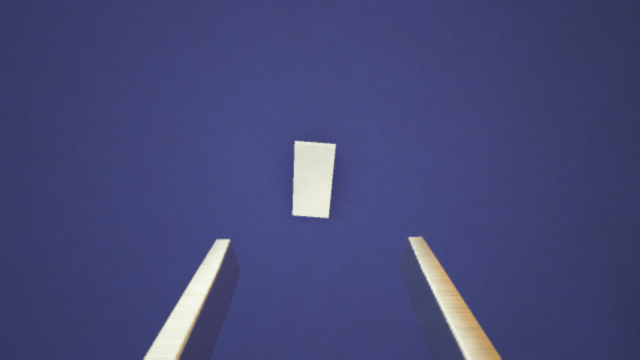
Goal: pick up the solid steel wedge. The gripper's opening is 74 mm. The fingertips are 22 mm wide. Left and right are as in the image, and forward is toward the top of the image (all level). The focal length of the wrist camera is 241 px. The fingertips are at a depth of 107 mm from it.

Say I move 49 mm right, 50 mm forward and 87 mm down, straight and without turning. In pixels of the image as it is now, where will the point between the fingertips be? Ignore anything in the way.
[379, 163]

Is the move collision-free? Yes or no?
No
